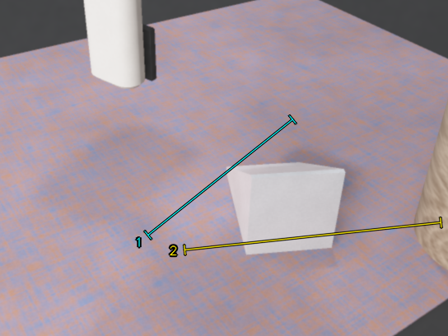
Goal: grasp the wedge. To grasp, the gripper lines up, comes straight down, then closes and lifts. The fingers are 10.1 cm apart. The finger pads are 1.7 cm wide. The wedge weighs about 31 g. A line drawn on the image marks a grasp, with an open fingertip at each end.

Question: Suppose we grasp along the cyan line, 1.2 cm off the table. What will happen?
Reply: It slips out of the fingers as they lift.
